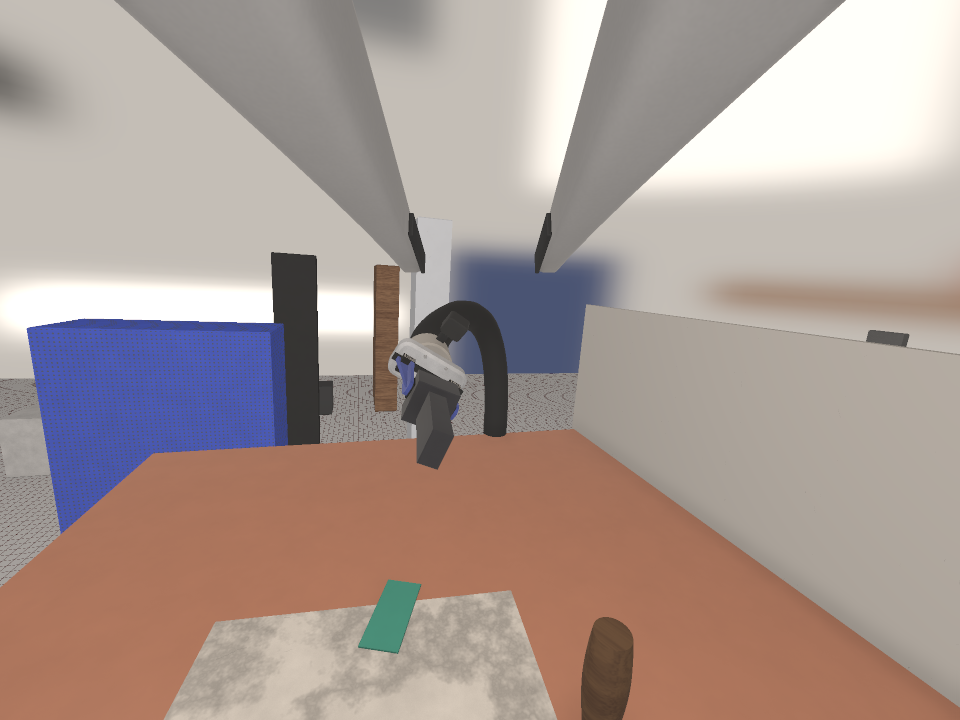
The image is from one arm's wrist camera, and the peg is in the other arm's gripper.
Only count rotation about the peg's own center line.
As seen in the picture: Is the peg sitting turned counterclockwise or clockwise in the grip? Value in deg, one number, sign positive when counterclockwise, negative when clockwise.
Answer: 8
